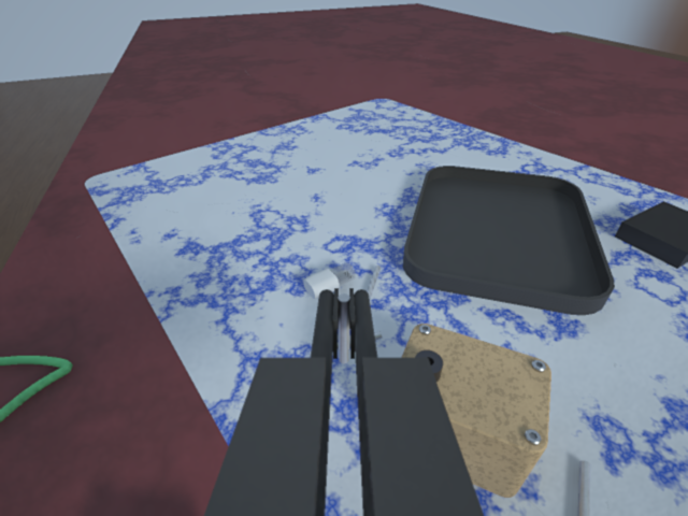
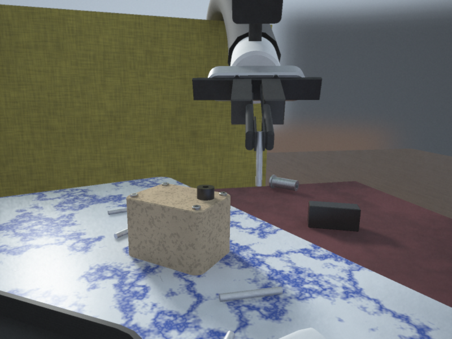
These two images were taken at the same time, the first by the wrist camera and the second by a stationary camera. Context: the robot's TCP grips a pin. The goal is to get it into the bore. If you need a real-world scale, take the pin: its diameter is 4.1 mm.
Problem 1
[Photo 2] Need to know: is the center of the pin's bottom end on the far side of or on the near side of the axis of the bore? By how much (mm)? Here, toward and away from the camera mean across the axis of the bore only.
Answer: Near side, 1 mm

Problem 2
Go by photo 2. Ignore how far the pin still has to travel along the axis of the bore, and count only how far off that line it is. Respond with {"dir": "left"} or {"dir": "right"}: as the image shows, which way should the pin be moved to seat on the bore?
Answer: {"dir": "left"}

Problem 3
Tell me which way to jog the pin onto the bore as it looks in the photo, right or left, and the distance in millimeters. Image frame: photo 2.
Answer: Left, 35 millimeters

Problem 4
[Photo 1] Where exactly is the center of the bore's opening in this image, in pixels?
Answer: [428, 361]

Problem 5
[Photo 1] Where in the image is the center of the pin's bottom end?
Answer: [343, 359]

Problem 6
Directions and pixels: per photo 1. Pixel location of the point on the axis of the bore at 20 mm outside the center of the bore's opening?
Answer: [435, 329]

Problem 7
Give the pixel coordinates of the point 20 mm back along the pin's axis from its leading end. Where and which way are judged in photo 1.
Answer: [343, 326]

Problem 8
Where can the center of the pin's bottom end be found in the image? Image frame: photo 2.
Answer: [258, 185]

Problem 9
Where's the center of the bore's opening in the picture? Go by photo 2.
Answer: [205, 186]

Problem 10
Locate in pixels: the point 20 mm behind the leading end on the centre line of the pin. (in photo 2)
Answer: [259, 155]

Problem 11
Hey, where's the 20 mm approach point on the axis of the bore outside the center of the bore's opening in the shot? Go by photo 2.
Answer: [205, 157]

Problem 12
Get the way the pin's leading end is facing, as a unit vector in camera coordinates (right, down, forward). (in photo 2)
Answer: [0.00, 0.98, 0.21]

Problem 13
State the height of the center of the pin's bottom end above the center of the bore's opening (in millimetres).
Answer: 2 mm

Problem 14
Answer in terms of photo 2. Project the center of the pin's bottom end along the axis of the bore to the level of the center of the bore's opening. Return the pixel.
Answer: [258, 188]

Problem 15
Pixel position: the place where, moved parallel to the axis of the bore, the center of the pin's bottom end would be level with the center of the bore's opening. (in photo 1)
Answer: [344, 362]

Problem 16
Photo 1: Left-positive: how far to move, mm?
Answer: -35 mm

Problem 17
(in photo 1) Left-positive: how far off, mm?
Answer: 35 mm

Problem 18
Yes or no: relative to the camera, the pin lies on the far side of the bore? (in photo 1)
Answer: No

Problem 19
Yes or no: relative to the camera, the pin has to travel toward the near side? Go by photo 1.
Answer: No
